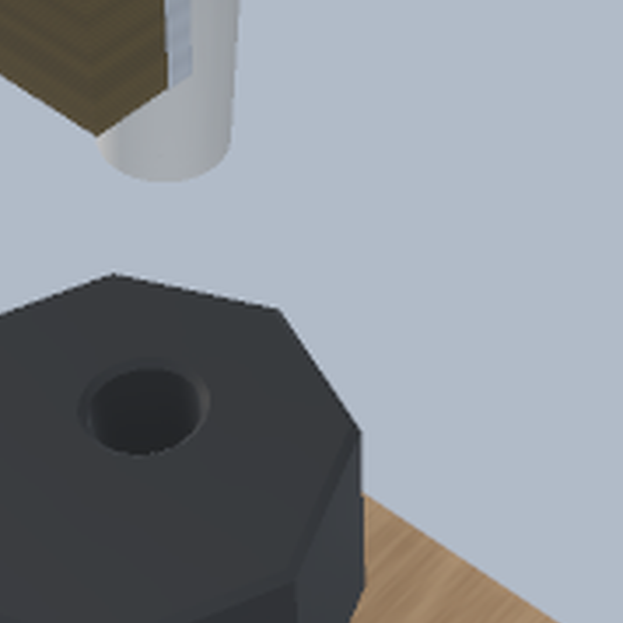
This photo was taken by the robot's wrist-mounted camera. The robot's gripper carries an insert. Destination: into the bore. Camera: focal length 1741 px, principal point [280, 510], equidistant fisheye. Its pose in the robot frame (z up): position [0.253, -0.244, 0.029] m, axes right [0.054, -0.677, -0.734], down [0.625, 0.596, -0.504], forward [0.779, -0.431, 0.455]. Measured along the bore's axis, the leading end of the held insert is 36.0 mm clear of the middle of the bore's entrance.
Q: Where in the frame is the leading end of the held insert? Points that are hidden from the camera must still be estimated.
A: [163, 135]
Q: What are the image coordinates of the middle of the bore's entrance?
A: [143, 405]
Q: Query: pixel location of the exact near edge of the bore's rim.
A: [149, 448]
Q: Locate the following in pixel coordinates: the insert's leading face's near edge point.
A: [170, 182]
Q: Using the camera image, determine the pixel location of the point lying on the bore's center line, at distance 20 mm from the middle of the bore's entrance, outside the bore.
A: [117, 248]
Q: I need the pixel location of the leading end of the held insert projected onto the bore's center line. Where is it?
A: [94, 101]
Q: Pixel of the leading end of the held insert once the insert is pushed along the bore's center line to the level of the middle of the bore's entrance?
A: [203, 441]
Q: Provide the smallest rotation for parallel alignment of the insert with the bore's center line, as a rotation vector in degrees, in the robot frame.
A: [0, 7, -2]
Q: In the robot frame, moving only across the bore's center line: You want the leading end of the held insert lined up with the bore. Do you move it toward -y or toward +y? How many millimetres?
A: +y, 0.4 mm
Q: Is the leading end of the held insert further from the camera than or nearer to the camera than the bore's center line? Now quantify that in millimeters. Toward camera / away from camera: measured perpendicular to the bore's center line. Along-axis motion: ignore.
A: Nearer, 5.6 mm
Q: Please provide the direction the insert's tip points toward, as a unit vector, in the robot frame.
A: [0.99, 0.03, 0.13]
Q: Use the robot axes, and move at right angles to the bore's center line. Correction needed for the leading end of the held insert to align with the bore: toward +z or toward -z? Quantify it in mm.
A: +z, 7.5 mm
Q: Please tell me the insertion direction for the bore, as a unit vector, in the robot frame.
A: [1.00, 0.00, 0.00]
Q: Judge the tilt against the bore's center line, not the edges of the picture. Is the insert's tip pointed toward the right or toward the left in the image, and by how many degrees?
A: Toward the left, 6.2°
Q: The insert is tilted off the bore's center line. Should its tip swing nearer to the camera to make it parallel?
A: Yes
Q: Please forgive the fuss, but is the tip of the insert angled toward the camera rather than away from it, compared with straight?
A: No
